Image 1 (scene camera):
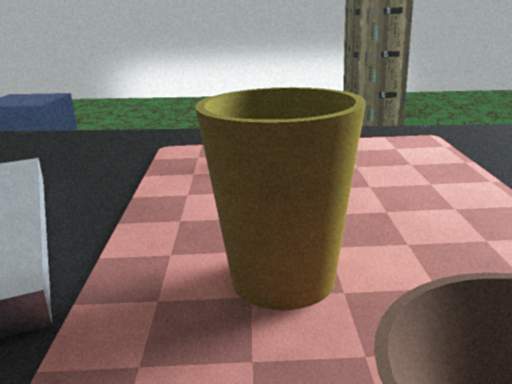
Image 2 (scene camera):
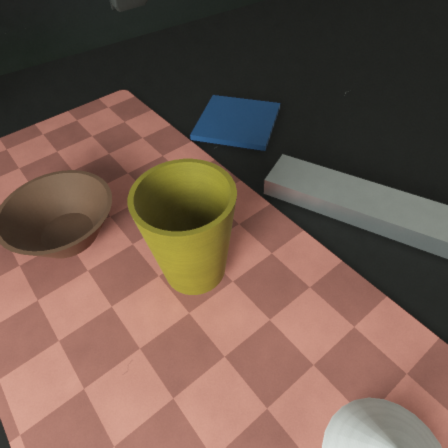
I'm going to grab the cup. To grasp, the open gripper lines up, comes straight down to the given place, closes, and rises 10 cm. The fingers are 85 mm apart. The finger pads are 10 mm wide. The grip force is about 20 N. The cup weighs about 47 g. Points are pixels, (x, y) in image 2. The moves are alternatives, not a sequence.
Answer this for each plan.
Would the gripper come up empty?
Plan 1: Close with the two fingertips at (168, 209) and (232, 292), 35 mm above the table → No
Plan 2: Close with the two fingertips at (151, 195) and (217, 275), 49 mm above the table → No
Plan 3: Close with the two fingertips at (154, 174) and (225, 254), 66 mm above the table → No
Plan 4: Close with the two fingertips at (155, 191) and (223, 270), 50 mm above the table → No
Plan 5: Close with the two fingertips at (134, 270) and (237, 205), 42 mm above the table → No
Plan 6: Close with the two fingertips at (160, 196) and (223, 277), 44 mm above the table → No
